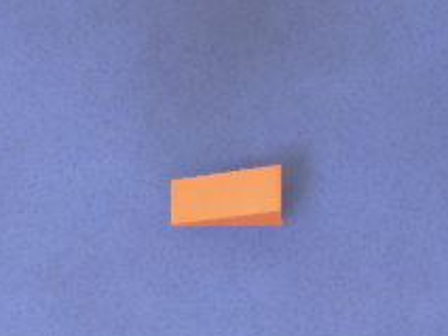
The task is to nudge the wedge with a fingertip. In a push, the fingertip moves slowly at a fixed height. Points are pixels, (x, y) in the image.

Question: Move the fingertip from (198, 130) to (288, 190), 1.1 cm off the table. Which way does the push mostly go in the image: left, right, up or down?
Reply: right

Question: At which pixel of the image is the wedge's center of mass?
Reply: (240, 198)

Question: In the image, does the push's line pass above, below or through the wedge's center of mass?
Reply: Above it

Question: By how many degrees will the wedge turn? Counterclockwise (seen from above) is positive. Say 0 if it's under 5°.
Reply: -19
